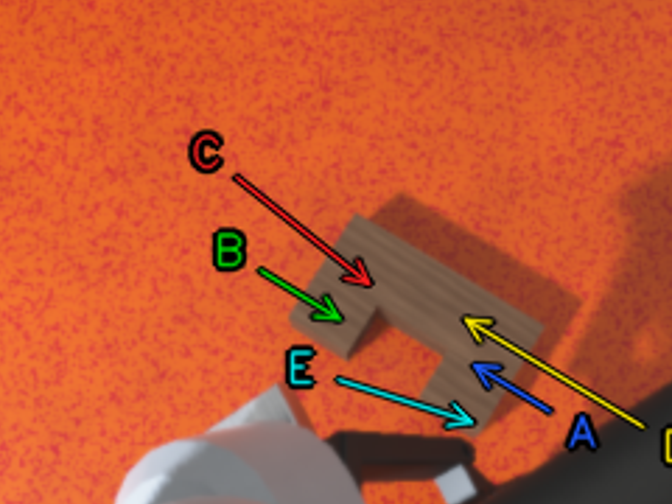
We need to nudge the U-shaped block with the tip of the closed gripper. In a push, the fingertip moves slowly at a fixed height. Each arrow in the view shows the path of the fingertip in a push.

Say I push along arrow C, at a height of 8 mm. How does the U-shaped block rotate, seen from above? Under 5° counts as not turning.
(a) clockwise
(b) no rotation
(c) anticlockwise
b
